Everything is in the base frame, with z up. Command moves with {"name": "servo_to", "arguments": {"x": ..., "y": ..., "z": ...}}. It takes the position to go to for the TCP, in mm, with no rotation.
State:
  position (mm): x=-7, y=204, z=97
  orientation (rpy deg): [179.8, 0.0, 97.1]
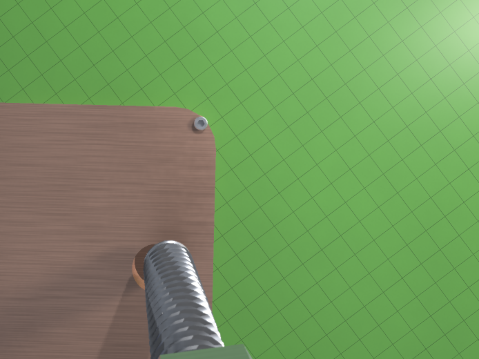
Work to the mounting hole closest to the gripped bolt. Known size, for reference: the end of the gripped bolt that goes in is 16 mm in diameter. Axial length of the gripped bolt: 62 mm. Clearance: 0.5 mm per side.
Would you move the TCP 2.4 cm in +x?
{"name": "servo_to", "arguments": {"x": 17, "y": 204, "z": 97}}
